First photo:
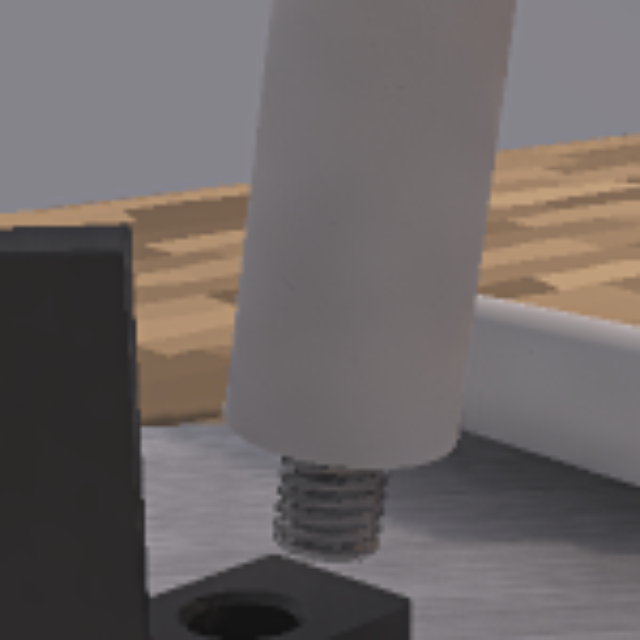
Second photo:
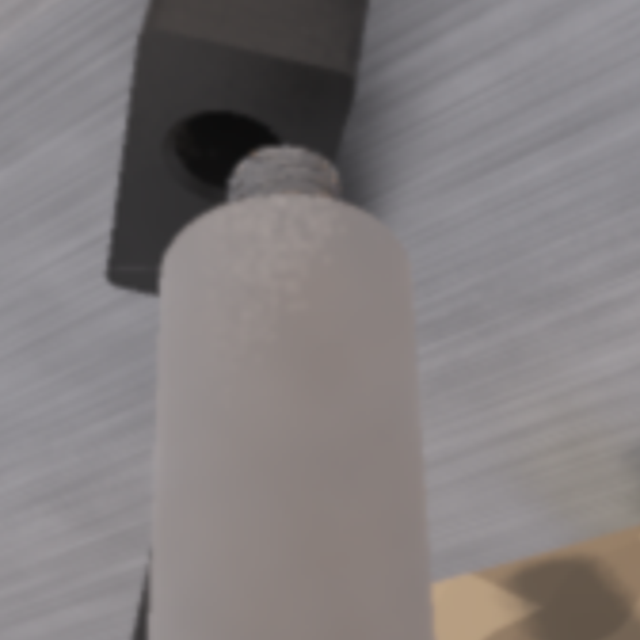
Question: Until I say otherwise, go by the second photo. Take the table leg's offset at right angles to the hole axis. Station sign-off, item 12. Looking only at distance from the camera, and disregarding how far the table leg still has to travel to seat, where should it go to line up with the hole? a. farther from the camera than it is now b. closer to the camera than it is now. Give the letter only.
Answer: a

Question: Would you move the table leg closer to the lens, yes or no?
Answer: No

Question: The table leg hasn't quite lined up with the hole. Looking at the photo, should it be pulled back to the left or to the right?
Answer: It should be pulled back to the left.

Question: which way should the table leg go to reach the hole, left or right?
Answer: left

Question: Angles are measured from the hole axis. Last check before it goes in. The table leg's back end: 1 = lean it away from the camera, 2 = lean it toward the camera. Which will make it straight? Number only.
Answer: 1

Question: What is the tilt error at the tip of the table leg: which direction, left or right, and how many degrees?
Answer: Left, 8°

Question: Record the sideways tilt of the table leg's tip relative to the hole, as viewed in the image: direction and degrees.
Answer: Left, 8°
